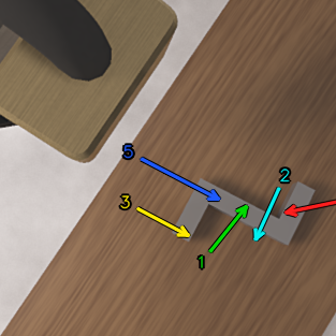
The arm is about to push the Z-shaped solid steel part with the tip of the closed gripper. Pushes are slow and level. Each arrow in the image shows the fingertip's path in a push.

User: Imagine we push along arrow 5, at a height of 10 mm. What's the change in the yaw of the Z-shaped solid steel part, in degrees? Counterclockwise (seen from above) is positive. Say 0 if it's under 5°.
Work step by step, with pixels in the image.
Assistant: The push goes from (141, 159) to (218, 198).
In the image, it goes mostly right.
The center of mass is at (242, 211).
The push's line passes through the center of mass.
Pushing right, through the center of mass, slides it with almost no turn.
Answer: 0
